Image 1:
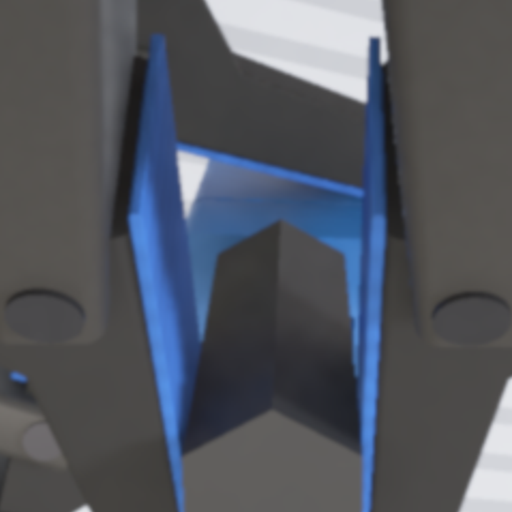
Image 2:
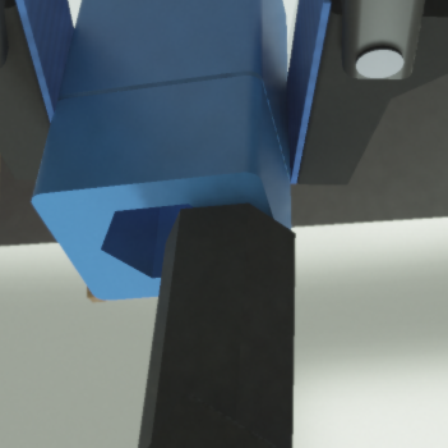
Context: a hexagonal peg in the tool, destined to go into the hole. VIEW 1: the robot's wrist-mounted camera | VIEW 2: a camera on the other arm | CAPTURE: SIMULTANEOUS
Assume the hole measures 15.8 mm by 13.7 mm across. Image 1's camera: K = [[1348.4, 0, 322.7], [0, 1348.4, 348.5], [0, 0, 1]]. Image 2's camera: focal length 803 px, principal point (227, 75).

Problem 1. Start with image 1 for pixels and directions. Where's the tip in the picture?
(281, 288)

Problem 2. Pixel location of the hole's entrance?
(285, 352)

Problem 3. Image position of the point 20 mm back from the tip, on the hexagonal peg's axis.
(278, 371)

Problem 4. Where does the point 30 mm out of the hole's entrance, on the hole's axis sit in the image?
(273, 487)

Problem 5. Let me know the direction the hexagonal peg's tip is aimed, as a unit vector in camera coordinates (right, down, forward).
[-0.01, -0.39, 0.92]

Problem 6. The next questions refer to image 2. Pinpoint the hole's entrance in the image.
(169, 243)

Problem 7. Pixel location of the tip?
(229, 238)

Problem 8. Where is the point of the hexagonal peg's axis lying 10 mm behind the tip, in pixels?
(222, 327)

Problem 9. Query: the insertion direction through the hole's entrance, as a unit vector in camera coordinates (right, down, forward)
[0.04, -0.72, 0.70]

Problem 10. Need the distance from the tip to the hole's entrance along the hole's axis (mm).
0

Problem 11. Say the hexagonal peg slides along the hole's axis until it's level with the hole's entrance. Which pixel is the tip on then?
(229, 234)

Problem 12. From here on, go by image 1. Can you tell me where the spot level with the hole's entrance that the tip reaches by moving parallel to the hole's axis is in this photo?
(281, 287)

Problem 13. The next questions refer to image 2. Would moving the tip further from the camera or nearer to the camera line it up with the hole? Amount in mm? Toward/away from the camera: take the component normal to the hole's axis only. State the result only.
3 mm further

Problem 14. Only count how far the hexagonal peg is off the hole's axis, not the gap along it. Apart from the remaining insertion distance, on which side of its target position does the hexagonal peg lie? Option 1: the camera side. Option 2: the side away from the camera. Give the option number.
1

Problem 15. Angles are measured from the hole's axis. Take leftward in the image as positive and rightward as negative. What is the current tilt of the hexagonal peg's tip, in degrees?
-2°

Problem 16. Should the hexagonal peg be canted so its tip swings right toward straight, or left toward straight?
Left

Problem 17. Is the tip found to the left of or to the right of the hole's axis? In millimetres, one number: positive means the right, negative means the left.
6

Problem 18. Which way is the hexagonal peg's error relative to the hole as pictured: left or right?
Right

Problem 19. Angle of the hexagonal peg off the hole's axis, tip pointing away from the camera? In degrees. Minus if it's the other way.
-2

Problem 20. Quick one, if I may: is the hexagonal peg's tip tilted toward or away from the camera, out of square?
Toward

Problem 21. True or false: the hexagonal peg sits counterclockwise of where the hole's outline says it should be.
True.

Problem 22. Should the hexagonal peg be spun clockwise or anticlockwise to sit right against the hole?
clockwise
